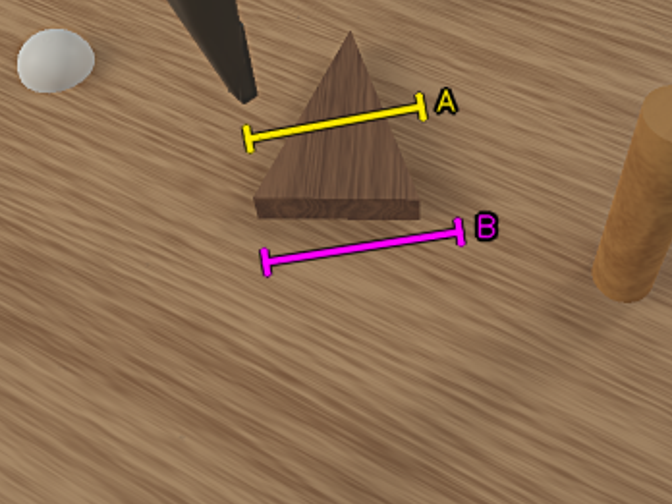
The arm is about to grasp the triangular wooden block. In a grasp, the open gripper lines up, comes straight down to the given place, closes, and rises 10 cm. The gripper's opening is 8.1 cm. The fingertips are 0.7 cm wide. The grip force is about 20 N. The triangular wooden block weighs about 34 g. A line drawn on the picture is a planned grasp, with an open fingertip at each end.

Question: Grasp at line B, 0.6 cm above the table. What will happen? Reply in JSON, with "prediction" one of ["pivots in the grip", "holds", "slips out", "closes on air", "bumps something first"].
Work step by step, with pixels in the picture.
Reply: Open fingertips: (265, 262) and (459, 231)
Way in: clear.
Between the pads: nothing. They close 0.9 cm to the side of it.
Answer: {"prediction": "closes on air"}
